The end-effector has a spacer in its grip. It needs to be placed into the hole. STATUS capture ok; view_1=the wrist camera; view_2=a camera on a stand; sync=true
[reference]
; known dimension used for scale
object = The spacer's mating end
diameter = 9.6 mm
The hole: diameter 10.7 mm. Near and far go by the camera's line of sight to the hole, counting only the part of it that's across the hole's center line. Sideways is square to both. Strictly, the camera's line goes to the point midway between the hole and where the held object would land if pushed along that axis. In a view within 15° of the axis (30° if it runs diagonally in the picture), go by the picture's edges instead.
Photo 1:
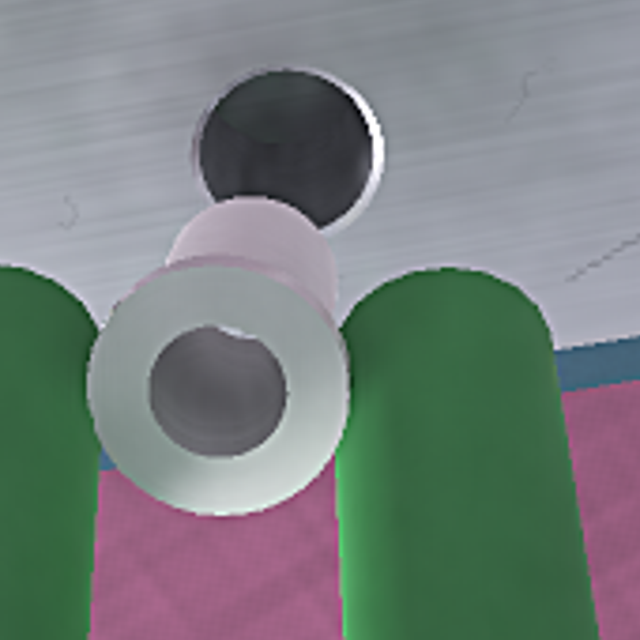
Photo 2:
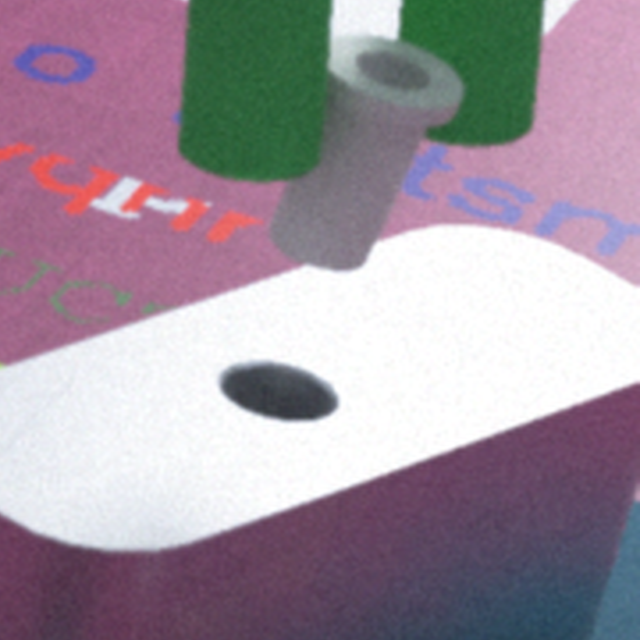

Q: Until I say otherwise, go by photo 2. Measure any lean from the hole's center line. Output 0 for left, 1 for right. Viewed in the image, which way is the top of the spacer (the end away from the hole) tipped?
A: 1
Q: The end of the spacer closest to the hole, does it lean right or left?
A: It leans left.
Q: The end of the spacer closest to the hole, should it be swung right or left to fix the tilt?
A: It should be swung right.
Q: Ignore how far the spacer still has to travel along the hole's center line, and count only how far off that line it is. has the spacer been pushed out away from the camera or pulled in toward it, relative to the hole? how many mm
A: pushed out away from the camera, 3.0 mm
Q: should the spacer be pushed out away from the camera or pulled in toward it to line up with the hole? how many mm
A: pulled in toward the camera, 3.0 mm
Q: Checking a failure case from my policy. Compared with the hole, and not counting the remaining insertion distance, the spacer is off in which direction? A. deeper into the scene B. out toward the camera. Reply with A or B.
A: A
